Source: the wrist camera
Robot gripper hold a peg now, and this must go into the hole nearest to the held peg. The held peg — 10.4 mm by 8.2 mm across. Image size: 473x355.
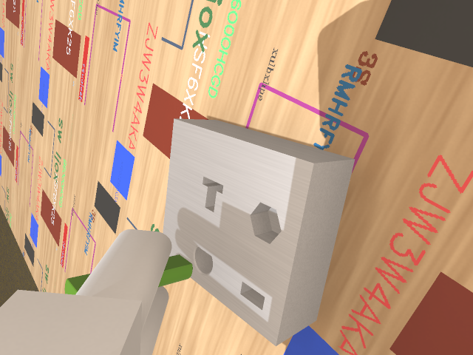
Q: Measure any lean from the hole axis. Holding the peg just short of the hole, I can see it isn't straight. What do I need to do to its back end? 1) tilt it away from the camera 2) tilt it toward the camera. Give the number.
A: 1

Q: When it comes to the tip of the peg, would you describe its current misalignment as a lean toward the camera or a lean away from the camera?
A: Away

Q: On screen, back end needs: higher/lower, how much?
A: Lower, 3°
